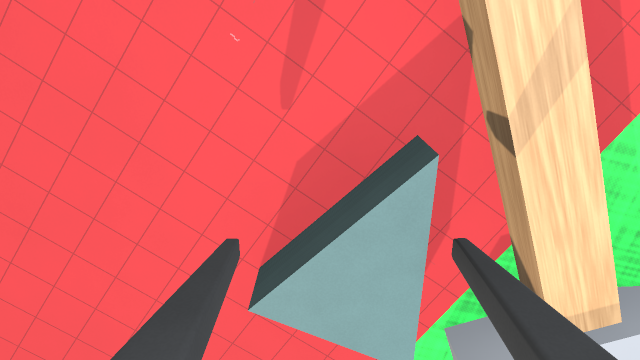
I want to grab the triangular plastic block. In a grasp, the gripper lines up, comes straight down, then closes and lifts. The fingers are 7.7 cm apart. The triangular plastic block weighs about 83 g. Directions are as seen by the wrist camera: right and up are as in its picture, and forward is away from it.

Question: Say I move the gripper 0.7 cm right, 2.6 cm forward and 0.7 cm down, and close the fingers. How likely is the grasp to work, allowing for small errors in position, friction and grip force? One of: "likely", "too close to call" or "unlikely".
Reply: likely

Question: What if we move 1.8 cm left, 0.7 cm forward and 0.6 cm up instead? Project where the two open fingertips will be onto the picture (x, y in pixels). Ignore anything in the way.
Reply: (195, 229) and (398, 228)

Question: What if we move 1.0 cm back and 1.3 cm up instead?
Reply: (233, 213) and (461, 213)

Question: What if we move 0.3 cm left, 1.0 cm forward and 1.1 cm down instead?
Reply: (236, 270) and (435, 270)
